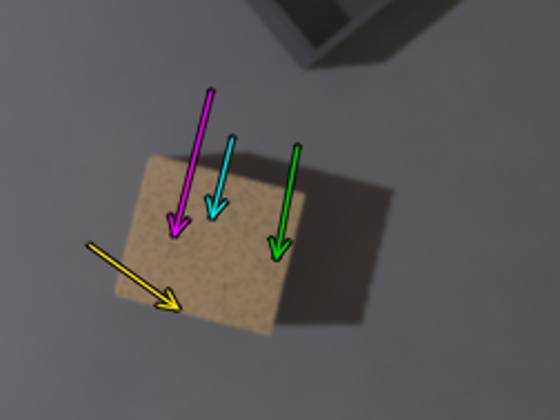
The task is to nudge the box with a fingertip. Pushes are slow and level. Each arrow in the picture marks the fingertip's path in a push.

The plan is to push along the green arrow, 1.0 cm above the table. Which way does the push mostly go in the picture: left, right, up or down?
down

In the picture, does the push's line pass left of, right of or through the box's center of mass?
Right of it

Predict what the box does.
It slides, and turns clockwise by about 35° (seen from above).
